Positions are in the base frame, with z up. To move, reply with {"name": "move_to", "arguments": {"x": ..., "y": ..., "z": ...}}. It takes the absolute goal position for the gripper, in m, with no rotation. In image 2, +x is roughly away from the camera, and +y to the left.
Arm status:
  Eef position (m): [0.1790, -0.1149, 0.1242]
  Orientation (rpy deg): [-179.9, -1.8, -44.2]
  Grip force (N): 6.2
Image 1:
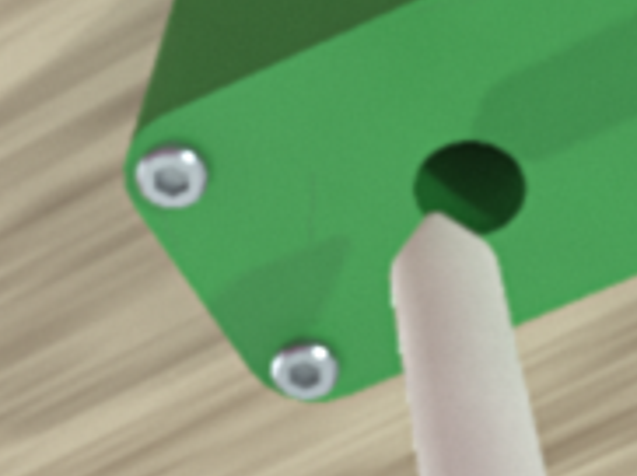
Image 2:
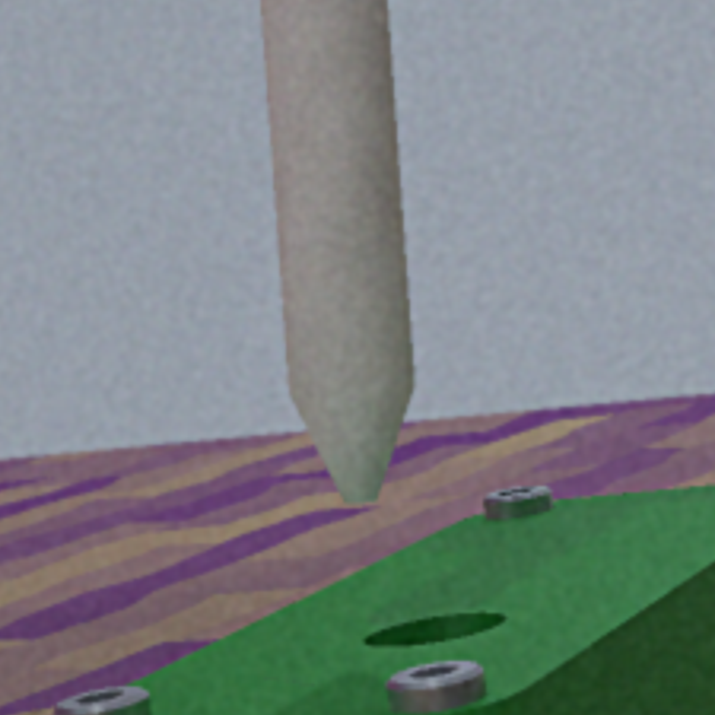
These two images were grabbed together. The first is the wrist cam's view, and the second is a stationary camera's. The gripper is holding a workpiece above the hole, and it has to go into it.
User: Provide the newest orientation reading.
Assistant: [-179.9, -1.8, -44.2]

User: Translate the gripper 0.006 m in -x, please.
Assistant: {"name": "move_to", "arguments": {"x": 0.1730, "y": -0.1149, "z": 0.1242}}
